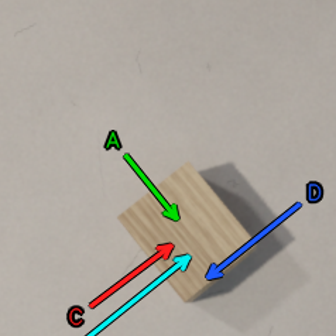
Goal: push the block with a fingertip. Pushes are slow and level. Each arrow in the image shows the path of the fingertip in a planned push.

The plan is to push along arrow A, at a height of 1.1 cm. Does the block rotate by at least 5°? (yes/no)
no

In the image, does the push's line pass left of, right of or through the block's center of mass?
Through it

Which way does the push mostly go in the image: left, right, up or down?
down
